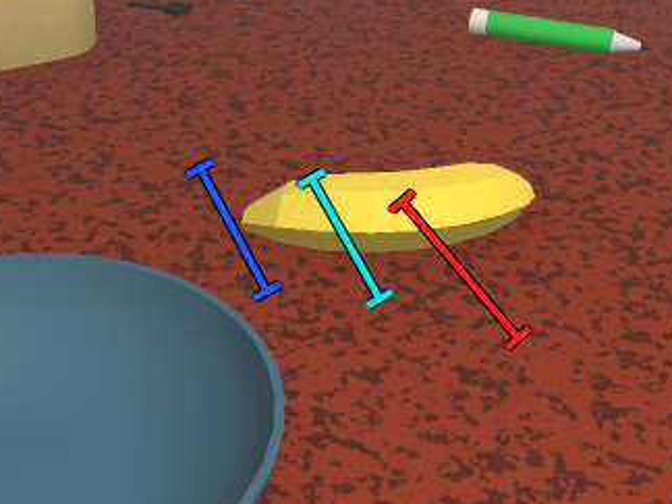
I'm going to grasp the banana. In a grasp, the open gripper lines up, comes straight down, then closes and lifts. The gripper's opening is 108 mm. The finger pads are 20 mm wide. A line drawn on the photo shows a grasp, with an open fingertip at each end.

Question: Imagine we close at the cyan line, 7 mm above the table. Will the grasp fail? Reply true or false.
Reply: false
